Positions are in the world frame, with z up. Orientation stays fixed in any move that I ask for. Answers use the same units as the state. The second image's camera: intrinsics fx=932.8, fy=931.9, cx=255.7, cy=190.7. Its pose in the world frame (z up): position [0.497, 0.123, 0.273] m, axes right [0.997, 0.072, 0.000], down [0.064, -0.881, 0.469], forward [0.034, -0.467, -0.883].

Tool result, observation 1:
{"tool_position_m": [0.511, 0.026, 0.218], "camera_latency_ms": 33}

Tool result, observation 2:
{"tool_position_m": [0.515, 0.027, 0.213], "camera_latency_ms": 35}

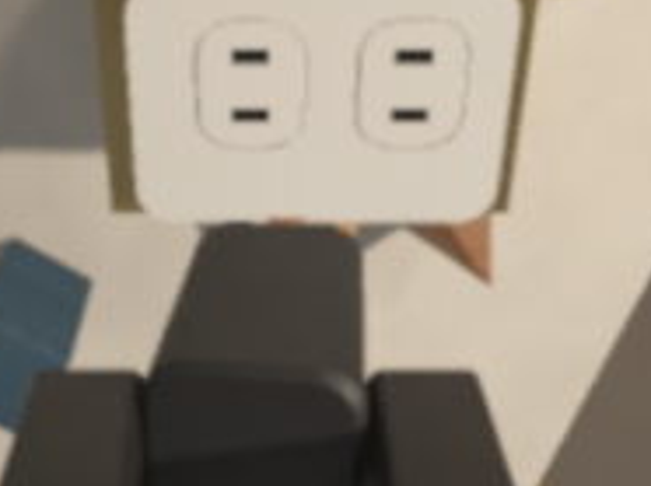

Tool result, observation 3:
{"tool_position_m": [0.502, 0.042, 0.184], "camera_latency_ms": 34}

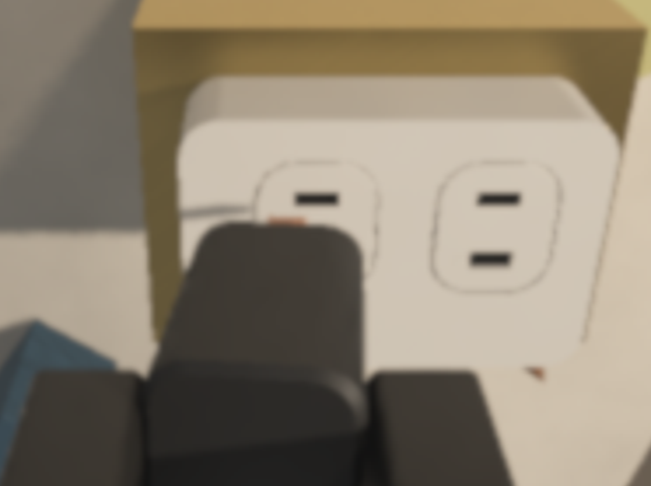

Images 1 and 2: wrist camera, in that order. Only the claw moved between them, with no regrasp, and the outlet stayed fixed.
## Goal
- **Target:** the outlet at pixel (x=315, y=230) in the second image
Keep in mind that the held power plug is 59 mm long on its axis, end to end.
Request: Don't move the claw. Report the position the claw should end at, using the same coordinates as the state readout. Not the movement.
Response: [0.502, 0.042, 0.184]
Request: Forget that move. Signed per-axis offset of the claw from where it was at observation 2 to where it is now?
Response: [-0.013, 0.015, -0.029]
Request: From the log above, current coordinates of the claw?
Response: [0.502, 0.042, 0.184]
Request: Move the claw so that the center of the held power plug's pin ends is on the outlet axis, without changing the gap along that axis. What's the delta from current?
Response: [0.006, 0.000, 0.000]
